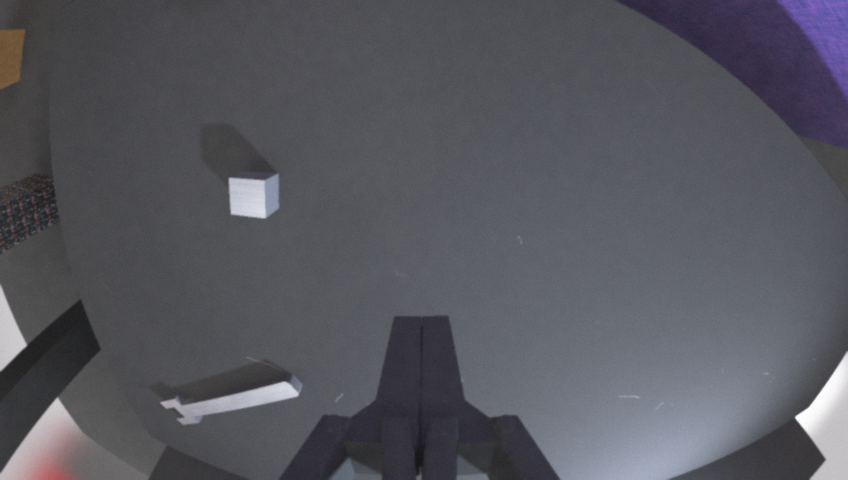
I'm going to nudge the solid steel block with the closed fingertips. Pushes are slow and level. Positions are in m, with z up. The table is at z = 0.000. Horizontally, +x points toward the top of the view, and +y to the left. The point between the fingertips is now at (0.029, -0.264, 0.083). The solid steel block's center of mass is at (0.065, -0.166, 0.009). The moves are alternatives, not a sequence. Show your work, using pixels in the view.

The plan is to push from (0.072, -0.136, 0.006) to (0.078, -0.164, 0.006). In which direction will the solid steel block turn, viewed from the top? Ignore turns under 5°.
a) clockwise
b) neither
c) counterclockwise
Center of mass: (254, 193)
Path: (215, 184) to (250, 171)
Looking along the push, its line passes 0.013 m left of the center of mass.
Pushing on the left turns it clockwise.
Answer: a

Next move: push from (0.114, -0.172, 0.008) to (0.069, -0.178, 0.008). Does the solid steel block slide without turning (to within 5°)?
Center of mass: (254, 193)
Path: (255, 107) to (271, 185)
Looking along the push, its line passes 0.012 m left of the center of mass.
Pushing on the left turns it clockwise.
Answer: No.

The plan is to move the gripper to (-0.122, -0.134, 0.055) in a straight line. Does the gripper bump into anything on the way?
Path of the gripper's tip: (421, 335) to (259, 445)
Height above the table: 0.083 m to 0.055 m
Nothing is in the way.
Answer: No

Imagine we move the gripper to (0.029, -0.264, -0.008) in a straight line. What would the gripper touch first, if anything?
Path of the gripper's tip: (421, 335) to (422, 239)
Height above the table: 0.083 m to -0.008 m
After 0.083 m, a finger hits the table at (439, 230).
Answer: The table
